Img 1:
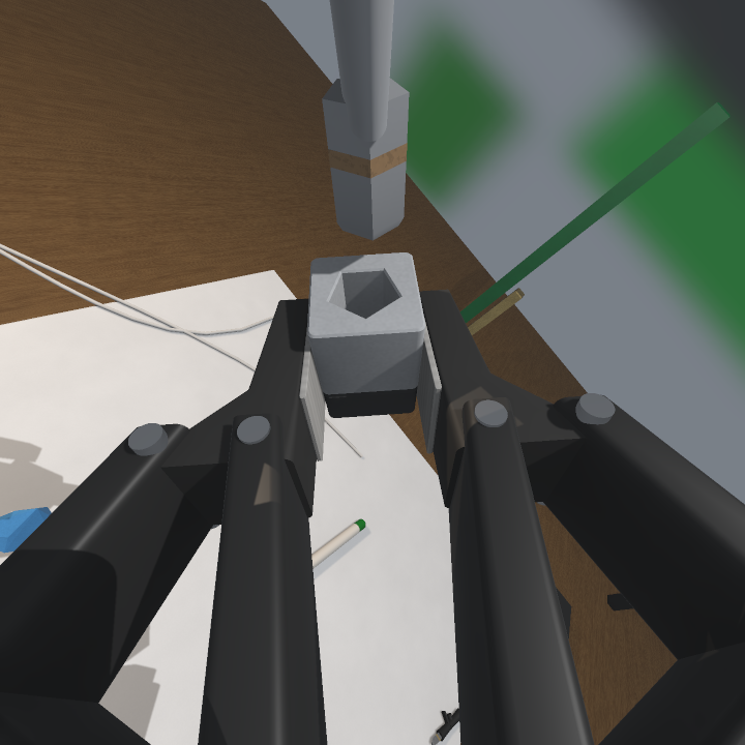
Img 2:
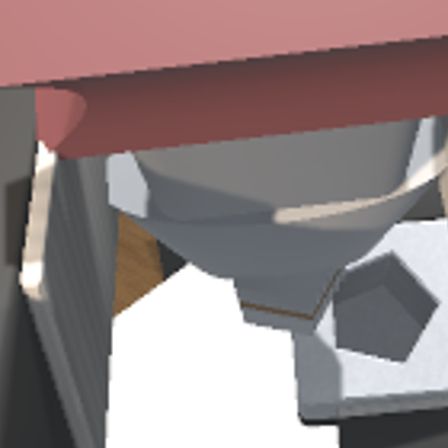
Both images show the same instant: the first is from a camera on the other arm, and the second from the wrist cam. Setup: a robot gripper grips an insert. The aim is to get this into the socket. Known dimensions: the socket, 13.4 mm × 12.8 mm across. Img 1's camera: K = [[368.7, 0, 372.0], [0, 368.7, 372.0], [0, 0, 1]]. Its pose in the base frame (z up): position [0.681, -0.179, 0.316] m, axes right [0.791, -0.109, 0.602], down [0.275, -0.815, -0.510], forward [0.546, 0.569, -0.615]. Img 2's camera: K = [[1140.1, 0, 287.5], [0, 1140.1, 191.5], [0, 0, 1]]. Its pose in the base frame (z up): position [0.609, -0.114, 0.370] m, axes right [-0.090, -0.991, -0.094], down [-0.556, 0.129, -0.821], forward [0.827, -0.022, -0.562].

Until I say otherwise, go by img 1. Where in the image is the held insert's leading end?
(369, 222)
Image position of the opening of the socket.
(363, 290)
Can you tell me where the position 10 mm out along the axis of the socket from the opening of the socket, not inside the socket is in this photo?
(360, 245)
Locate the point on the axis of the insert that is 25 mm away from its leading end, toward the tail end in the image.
(363, 57)
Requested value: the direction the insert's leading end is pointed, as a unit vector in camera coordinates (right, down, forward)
[0.03, 0.57, 0.82]
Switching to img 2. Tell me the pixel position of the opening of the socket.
(380, 309)
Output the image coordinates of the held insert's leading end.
(287, 287)
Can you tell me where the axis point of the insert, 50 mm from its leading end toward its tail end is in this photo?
(276, 144)
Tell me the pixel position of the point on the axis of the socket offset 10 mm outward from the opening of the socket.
(386, 292)
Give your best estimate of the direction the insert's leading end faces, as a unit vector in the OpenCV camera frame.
[0.02, 0.29, 0.96]
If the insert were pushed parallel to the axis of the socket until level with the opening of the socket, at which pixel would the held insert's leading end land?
(288, 299)
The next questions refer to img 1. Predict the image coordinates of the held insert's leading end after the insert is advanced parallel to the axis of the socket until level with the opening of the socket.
(371, 253)
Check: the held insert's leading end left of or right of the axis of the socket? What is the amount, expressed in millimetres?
right, 1.9 mm
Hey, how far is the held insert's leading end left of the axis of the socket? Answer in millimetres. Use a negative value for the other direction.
-1.9
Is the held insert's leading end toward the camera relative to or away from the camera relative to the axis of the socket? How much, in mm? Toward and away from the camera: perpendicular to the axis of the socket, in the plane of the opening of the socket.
away, 10.9 mm
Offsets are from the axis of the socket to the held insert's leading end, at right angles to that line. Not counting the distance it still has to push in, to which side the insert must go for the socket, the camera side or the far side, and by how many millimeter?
To the camera side, 10.9 mm.
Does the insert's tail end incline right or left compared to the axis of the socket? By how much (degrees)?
0°
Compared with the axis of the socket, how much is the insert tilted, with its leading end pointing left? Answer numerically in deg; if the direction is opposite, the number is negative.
0
